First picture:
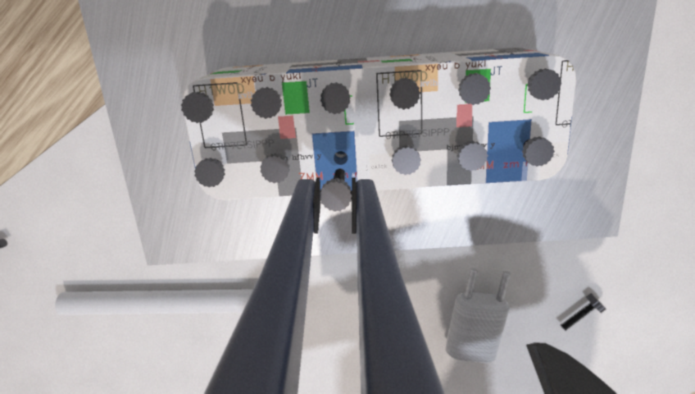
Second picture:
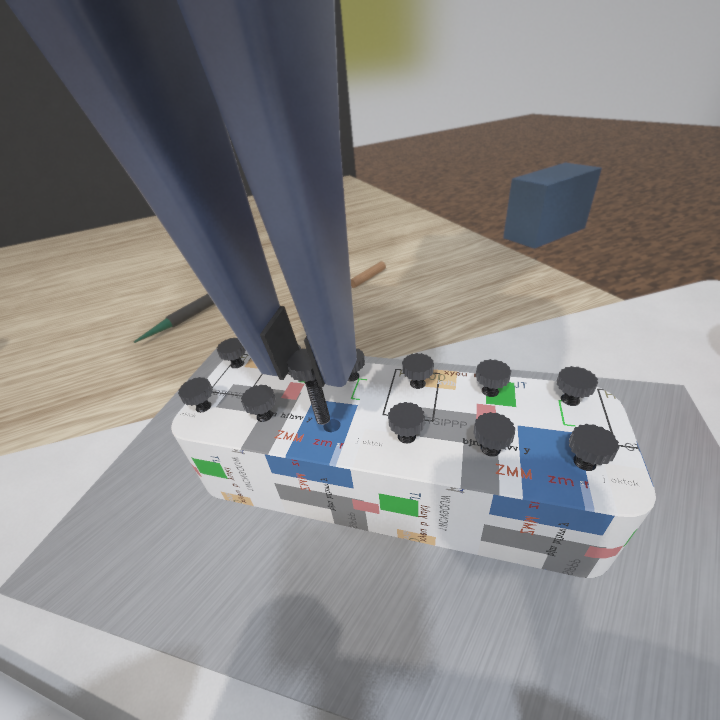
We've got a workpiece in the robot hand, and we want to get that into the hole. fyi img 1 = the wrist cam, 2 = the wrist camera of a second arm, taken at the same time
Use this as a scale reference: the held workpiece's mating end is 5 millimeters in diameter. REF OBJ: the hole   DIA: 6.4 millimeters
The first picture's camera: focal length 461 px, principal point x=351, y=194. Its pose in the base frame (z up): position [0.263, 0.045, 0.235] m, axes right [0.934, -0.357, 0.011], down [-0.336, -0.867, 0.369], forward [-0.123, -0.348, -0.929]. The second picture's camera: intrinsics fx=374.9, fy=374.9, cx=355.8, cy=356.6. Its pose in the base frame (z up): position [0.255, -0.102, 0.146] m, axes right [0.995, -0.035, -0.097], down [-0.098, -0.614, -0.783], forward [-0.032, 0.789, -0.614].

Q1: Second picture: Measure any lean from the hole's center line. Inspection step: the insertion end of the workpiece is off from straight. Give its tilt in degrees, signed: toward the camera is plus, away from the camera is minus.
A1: 1.6°
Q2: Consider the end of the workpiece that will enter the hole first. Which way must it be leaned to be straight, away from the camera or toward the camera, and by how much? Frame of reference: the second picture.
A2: Away from the camera, 1.6°
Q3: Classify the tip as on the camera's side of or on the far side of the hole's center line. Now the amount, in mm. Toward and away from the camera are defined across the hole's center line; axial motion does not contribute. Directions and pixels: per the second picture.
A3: Camera's side, 3.7 mm
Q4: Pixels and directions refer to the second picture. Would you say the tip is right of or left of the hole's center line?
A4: Left
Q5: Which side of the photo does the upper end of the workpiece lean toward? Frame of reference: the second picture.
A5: The left.
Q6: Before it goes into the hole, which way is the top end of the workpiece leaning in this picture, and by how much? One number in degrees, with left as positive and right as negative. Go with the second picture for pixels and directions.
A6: 2.4°
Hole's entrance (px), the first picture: x=340, y=158
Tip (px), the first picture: x=340, y=173
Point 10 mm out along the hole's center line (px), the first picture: x=340, y=165
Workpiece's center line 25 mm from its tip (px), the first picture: x=335, y=195
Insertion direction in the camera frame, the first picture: [-0.01, -0.37, 0.93]
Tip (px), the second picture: x=323, y=419
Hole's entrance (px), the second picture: x=331, y=425
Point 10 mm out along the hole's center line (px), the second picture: x=327, y=406
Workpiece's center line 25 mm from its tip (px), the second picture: x=307, y=363
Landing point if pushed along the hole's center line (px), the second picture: x=326, y=434
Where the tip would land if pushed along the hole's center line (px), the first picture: x=340, y=167
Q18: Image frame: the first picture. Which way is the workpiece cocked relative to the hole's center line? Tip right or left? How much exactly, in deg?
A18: Right, 2.9°
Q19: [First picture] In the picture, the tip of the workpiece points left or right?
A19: right
